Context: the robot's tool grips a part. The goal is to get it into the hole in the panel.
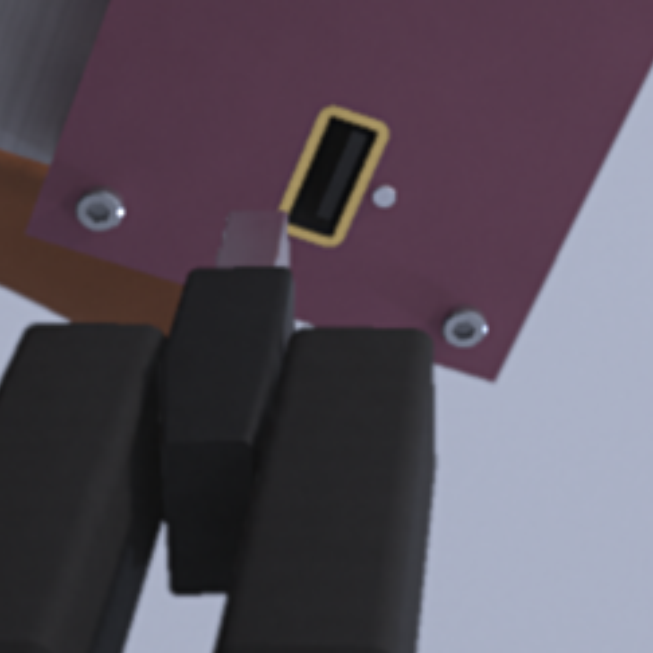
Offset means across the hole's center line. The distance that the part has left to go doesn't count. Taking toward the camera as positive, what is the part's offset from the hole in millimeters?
2.8 mm

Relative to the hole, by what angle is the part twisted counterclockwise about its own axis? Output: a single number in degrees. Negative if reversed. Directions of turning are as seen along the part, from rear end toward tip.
22

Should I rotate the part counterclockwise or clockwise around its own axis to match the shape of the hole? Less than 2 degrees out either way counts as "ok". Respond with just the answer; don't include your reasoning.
clockwise

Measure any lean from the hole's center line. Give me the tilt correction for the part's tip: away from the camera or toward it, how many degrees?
Toward the camera, 7°

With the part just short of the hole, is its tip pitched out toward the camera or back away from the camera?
Back away from the camera

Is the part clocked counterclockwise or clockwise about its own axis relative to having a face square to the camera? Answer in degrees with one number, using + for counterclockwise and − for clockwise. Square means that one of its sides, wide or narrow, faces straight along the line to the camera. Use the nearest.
13
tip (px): (260, 280)
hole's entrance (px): (331, 177)
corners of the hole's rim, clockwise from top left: (330, 113), (380, 131), (332, 239), (283, 223)
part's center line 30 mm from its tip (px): (212, 507)
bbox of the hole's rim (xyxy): [283, 113, 380, 239]
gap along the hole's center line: 21.7 mm
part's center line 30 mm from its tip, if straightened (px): (206, 559)
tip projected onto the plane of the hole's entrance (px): (287, 143)
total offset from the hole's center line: 5.3 mm
